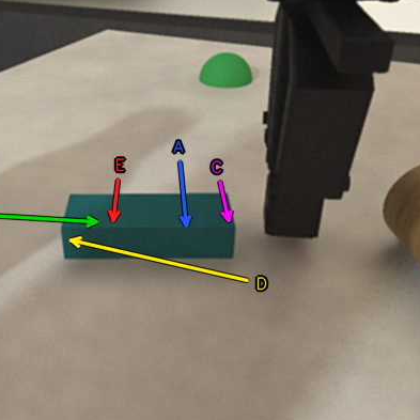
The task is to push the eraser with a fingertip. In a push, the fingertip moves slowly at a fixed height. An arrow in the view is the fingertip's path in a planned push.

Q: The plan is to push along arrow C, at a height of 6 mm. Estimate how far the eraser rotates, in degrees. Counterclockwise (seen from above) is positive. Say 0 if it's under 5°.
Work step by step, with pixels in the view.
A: The push goes from (220, 181) to (228, 220).
In the view, it goes mostly down.
The center of mass is at (148, 224).
The push's line passes right of the center of mass.
Pushing down, right of the center of mass, turns it clockwise.
Answer: -26
